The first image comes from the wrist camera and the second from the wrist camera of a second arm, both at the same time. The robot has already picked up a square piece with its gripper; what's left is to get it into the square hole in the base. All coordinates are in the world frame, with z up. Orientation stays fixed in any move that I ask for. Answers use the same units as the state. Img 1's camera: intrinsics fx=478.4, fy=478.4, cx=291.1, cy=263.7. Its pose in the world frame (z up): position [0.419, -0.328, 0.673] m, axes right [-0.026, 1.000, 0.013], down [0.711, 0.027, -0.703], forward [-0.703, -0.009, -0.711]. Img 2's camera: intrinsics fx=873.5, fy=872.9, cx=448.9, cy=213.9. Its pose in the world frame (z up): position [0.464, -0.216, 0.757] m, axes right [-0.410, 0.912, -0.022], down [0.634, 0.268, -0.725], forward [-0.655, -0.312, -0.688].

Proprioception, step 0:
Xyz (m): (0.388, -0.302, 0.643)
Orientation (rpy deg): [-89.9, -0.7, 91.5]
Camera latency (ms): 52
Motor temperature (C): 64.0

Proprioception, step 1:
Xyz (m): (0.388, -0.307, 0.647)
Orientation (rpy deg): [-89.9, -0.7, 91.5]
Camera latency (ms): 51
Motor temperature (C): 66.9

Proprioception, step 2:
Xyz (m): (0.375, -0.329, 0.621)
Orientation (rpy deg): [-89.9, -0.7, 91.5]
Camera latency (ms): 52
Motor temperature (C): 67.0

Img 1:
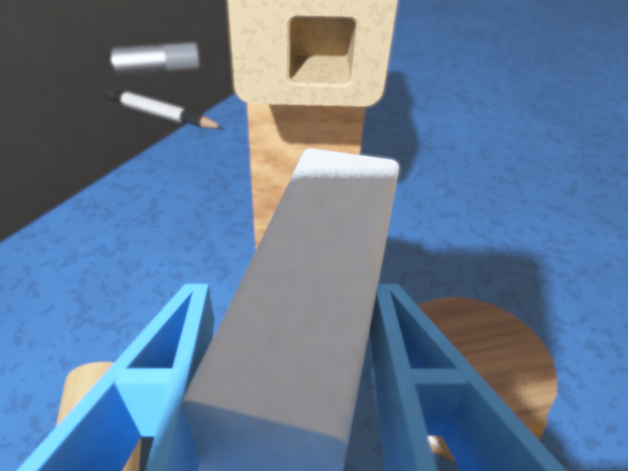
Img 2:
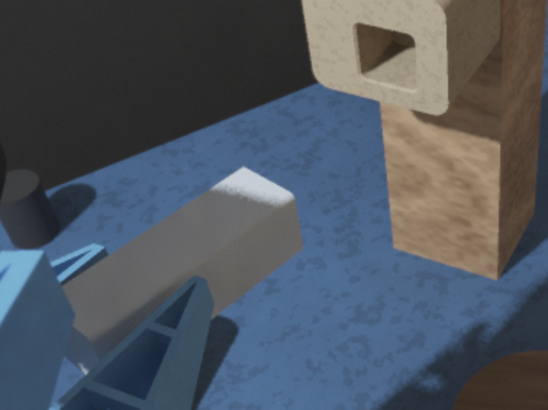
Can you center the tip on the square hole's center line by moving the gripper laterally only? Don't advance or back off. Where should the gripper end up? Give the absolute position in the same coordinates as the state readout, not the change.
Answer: (0.375, -0.333, 0.622)
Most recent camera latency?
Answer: 52 ms
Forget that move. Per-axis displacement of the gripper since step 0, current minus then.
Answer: (-0.013, -0.027, -0.022)
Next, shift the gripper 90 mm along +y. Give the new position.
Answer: (0.375, -0.239, 0.621)
